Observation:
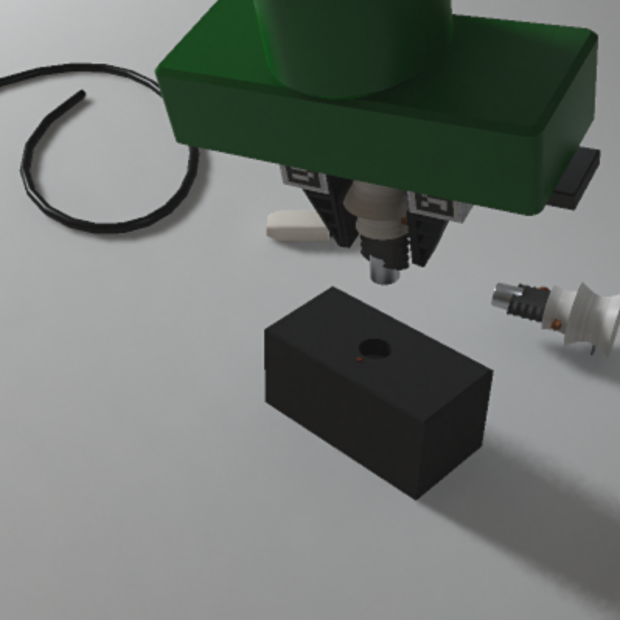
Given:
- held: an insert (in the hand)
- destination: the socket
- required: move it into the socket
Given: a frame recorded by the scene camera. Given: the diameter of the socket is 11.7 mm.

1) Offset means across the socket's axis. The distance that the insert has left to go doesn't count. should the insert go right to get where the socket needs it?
no

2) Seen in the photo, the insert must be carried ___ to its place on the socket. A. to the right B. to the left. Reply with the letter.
B

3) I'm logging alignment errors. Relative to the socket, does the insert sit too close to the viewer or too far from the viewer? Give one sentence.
It sits too far from the viewer.

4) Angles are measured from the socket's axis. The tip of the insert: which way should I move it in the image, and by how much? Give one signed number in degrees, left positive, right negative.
4°

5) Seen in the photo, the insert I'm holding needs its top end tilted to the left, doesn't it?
No

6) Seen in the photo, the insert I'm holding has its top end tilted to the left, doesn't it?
Yes
